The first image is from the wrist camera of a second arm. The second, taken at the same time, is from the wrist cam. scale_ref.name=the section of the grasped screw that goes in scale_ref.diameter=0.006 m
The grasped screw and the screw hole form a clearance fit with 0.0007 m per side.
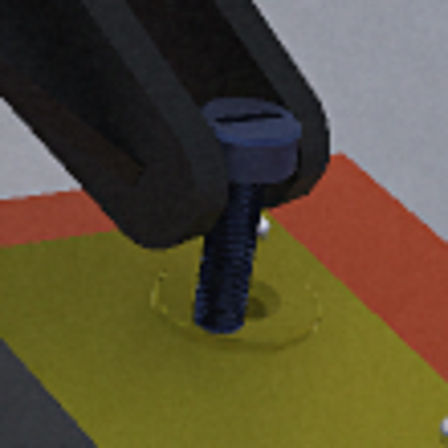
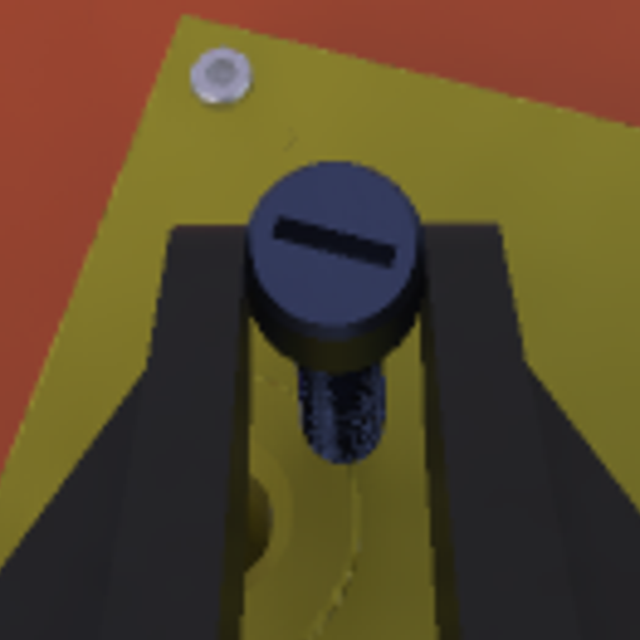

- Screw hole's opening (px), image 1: x=237, y=297
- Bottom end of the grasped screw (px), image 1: x=217, y=321
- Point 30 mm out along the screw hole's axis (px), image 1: x=273, y=59
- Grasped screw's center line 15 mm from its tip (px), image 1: x=235, y=203
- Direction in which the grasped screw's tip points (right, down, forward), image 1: [-0.13, 0.83, 0.54]
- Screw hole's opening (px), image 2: x=218, y=513
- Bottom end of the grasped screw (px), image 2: x=343, y=422
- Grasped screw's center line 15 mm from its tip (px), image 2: x=338, y=320
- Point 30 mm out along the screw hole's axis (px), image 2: x=191, y=302
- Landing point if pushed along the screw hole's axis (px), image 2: x=344, y=435
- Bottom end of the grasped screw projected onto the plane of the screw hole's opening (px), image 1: x=215, y=337
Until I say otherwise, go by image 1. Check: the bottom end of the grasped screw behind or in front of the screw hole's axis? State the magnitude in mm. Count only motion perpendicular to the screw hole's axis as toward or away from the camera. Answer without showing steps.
10 mm in front
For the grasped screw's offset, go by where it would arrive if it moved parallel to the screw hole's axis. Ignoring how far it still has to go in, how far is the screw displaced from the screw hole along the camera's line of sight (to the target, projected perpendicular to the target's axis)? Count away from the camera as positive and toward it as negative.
-10 mm
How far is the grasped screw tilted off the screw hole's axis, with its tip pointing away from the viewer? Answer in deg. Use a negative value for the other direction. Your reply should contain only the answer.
-1
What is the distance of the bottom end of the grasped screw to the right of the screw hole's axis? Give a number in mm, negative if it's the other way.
-2
